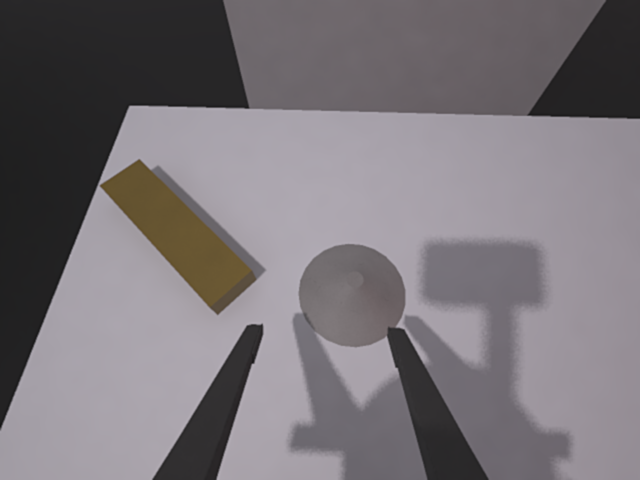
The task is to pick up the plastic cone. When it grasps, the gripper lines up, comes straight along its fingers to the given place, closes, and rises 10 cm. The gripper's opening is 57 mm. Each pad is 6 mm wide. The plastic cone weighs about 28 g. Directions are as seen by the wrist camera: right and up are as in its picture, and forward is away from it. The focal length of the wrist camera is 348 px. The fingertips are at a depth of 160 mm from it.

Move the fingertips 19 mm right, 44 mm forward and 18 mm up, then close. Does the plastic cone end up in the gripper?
No.

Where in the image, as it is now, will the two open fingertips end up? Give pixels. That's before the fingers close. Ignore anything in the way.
[308, 278] and [405, 280]

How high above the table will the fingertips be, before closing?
16 mm

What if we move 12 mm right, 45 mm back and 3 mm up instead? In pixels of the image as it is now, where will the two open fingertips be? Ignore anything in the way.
[277, 353] and [450, 357]

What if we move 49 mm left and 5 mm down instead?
[156, 338] and [279, 341]

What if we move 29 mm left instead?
[200, 328] and [323, 331]
